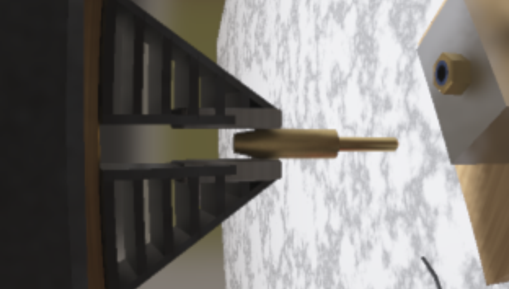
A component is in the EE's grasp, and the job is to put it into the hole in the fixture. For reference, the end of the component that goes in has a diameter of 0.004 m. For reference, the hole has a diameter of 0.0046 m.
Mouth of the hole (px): (441, 73)
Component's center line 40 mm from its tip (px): (252, 143)
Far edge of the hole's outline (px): (437, 73)
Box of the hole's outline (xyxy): [437, 64, 446, 82]
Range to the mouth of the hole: 13.3 cm
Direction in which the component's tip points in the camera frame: [0.96, 0.02, 0.29]
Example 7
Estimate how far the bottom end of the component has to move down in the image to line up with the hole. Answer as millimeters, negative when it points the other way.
-19.2
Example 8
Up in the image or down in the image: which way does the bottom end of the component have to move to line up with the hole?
Up
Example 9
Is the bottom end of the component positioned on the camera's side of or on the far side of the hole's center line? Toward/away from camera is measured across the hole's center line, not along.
Far side
